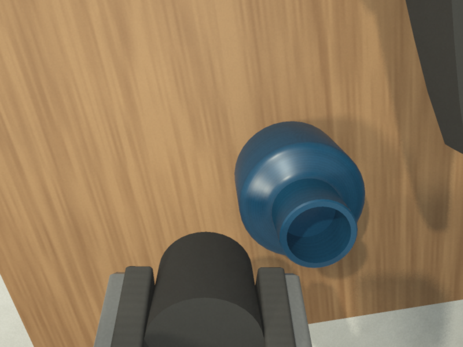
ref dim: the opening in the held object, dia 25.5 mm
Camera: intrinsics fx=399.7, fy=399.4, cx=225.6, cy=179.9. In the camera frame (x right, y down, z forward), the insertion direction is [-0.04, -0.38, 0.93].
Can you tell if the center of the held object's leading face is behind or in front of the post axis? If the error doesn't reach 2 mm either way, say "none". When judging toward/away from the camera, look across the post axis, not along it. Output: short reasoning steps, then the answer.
Leading end at [205, 271], post at [318, 235]
Gap along the axis ≈ 2.1 mm
Pushed straight on, it lands at [205, 268]
Its miss has a component of 8.5 px away from the viewer
Scale that way ≈ 2.69 px/mm
Offset = 8.5 / 2.69 = 3.2 mm
Final answer: behind
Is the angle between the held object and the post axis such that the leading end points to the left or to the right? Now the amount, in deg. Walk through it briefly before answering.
Leading end at [205, 271]
30 mm back along its center line: [204, 344]
If it were straight, that would be at [204, 343]
The difference has a component of 0.3 px to the left
At about 4.02 px/mm, that's 0.3 / 4.02 = 0.1 mm
Its tail end leans asin(0.1 / 30) = 0° that way
Final answer: 0 degrees
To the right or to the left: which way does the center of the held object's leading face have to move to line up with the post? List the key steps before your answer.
Leading end at [205, 271], post at [318, 235]
Gap along the axis ≈ 2.1 mm
Pushed straight on, it lands at [205, 268]
Its miss has a component of 117.5 px to the left
Scale that way ≈ 3.15 px/mm
Offset = 117.5 / 3.15 = 37.3 mm
Final answer: right
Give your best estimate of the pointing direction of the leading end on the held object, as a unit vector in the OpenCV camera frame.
[-0.04, -0.38, 0.92]
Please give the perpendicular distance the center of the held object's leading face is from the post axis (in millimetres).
37.4 mm
